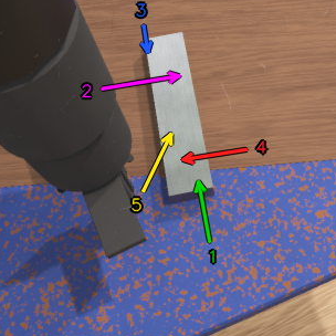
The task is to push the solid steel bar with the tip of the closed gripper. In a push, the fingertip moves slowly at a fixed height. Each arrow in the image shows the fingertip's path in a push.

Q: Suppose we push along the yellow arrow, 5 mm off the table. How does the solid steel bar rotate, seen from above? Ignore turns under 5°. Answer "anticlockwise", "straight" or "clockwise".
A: anticlockwise
